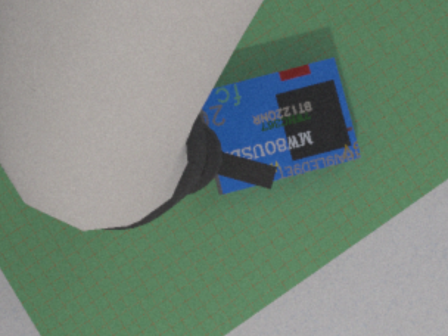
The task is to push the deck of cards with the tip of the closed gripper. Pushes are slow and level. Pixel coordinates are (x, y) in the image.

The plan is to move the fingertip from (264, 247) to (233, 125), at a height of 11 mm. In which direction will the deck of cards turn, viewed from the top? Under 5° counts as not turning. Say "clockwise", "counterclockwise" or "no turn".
clockwise
